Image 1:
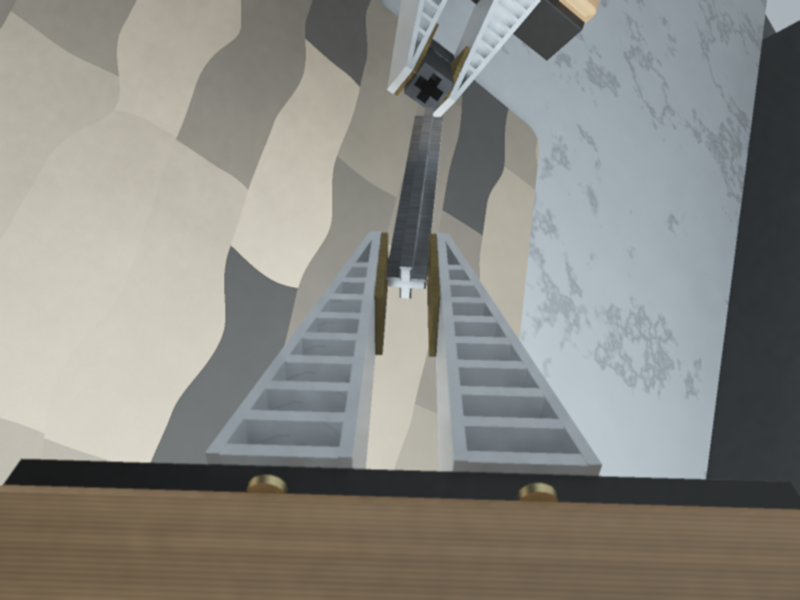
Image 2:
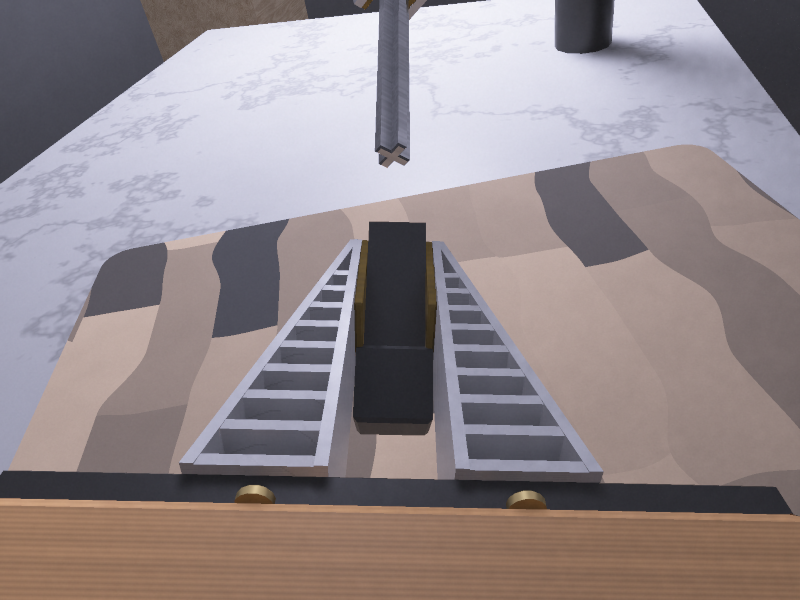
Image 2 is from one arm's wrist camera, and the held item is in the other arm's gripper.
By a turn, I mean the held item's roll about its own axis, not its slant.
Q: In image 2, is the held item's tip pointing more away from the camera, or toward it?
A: Toward
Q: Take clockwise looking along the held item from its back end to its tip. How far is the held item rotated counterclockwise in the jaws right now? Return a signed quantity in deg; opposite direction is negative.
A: 0
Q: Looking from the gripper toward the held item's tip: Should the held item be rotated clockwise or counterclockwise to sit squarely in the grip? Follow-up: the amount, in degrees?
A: 0°
